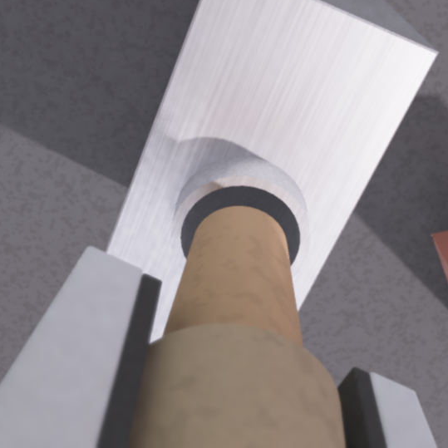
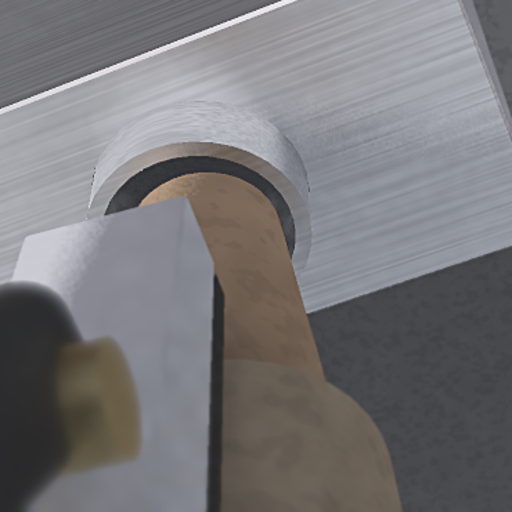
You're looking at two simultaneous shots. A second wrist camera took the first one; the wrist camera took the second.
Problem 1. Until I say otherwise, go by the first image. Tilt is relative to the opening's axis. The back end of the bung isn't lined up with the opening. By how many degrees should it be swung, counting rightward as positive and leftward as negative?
+2°

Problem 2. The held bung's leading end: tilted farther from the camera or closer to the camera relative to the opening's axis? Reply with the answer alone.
Closer

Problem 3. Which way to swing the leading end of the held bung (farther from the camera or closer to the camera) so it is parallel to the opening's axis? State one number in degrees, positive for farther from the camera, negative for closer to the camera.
4

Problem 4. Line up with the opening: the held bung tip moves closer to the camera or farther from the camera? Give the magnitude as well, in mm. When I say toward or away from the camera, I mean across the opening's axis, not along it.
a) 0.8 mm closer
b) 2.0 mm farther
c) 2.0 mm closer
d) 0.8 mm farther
a

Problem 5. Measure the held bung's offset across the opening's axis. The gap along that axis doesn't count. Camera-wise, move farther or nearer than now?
Nearer
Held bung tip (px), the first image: (239, 246)
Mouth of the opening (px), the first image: (240, 240)
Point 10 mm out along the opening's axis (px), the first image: (239, 278)
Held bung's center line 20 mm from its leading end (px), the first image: (232, 342)
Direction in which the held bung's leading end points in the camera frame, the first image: [0.03, -0.49, 0.87]
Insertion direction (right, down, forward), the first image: [0.00, -0.43, 0.90]
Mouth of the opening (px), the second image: (198, 237)
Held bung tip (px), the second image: (205, 237)
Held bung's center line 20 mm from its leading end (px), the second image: (216, 390)
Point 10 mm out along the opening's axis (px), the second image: (195, 309)
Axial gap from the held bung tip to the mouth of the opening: 0.6 mm
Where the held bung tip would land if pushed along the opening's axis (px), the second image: (205, 233)
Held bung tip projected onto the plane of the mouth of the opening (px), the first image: (239, 244)

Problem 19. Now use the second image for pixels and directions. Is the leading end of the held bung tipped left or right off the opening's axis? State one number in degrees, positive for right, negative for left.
-4

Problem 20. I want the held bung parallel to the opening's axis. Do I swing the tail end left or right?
Left
